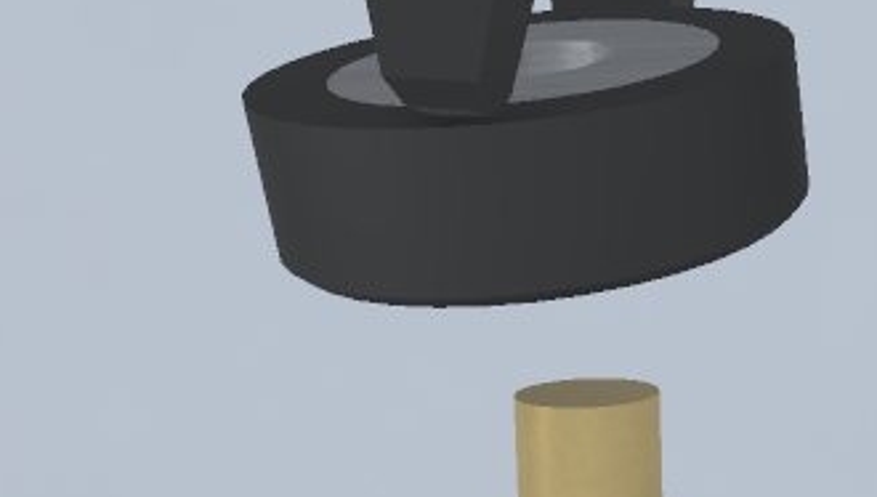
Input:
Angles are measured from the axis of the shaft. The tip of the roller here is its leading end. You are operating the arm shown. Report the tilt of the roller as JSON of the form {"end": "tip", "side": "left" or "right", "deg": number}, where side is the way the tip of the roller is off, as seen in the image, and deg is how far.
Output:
{"end": "tip", "side": "right", "deg": 7}

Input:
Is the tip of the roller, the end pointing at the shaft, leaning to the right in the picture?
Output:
Yes

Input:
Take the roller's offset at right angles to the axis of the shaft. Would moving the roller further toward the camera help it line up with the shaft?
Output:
No

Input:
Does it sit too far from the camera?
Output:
No.

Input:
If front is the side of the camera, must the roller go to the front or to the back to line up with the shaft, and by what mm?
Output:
To the back, 5 mm.

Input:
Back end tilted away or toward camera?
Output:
toward

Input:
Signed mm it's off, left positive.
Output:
2 mm

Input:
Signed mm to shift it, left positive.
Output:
-2 mm
